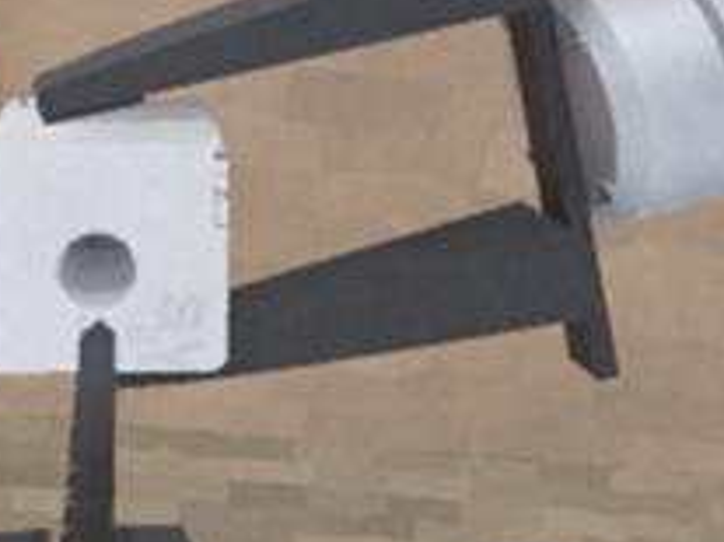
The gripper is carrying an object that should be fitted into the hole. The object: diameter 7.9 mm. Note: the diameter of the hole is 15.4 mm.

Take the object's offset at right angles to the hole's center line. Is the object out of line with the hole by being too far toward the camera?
No
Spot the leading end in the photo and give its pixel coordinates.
(100, 317)
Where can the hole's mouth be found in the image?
(97, 273)
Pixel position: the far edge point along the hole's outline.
(94, 312)
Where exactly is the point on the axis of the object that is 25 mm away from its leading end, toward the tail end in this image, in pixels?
(97, 369)
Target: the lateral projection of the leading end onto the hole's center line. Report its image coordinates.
(97, 278)
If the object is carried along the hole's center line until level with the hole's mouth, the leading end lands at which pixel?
(100, 312)
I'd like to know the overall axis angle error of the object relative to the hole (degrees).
0°
